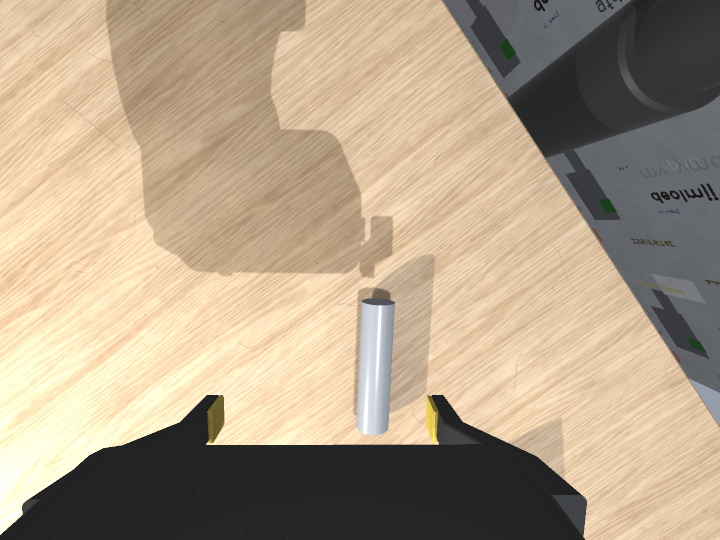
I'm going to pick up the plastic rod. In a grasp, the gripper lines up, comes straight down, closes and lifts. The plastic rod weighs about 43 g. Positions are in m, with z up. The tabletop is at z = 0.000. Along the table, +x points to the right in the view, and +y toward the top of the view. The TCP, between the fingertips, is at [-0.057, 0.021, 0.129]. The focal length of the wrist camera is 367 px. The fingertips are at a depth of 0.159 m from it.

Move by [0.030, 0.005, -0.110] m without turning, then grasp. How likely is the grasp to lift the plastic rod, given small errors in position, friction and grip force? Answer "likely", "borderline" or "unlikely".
borderline

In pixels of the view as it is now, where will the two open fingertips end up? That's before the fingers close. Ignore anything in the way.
[316, 325] and [435, 326]

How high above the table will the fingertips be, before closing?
0.019 m

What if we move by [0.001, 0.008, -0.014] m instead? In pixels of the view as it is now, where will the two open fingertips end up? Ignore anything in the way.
[235, 377] and [421, 378]

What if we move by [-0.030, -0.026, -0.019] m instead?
[178, 440] and [357, 439]

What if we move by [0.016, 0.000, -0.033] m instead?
[277, 376] and [443, 377]

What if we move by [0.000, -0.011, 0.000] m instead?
[225, 432] and [425, 432]
